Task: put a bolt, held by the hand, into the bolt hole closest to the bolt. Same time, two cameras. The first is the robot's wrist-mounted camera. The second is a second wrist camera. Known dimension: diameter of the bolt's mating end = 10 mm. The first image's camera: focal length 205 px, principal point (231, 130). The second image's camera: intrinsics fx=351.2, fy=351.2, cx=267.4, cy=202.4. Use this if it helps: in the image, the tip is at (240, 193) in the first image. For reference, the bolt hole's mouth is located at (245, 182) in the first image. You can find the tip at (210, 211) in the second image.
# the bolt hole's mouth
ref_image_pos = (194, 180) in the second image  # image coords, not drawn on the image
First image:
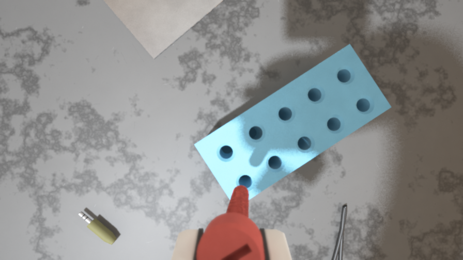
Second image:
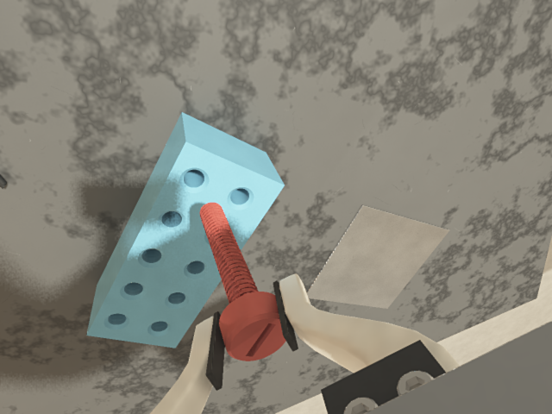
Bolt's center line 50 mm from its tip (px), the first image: (234, 231)
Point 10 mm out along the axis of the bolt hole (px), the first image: (246, 185)
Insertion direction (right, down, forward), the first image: [0.00, 0.01, 1.00]
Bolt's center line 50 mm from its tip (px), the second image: (243, 296)
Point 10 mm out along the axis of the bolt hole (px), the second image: (196, 191)
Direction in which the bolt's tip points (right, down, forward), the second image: [-0.33, -0.51, 0.79]
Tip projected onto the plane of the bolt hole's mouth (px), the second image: (204, 177)
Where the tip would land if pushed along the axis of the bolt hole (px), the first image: (238, 181)
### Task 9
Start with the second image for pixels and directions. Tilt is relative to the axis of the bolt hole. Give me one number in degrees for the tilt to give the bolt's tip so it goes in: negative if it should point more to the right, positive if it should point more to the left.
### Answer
-5.3°
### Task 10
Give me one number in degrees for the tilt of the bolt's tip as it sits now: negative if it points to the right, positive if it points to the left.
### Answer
+5.3°
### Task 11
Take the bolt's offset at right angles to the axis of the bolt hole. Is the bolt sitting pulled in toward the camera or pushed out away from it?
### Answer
Pulled in toward the camera, 1 mm.
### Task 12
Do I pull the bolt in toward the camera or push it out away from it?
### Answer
Push it out away from the camera, 1 mm.
